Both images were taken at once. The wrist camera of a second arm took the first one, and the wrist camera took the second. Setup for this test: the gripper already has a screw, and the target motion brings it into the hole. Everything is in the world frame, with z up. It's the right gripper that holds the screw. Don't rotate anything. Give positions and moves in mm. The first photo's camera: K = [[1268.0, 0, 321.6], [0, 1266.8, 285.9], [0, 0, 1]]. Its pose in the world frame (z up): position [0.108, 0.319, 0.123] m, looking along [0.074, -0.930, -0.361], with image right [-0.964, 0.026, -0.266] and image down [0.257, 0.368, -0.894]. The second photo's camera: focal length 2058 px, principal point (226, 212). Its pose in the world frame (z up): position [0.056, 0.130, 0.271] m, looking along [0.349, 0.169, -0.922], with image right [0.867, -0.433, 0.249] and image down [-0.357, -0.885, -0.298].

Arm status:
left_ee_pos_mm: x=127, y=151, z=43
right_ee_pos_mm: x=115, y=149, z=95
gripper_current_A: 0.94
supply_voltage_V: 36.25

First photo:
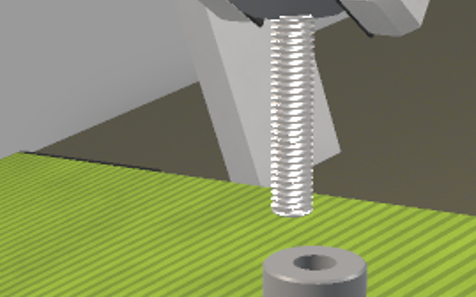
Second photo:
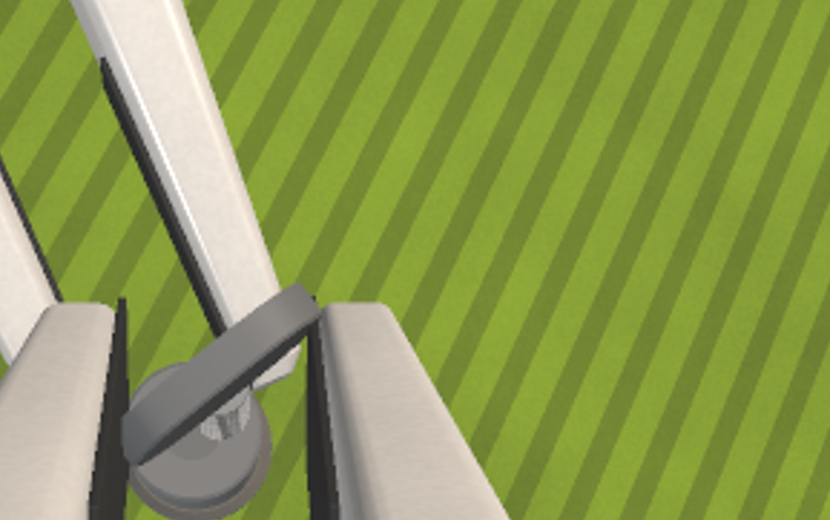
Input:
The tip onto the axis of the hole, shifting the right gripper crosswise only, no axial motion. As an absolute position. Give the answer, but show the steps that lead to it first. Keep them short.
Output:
Now at x=115, y=149, z=95
Move by x=-3, y=0, z=-1
x: 115 - 3 = 112
y: 149 + 0 = 149
z: 95 - 1 = 94
Answer: x=112, y=149, z=94
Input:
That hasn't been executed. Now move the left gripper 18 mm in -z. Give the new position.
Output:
x=127, y=151, z=25
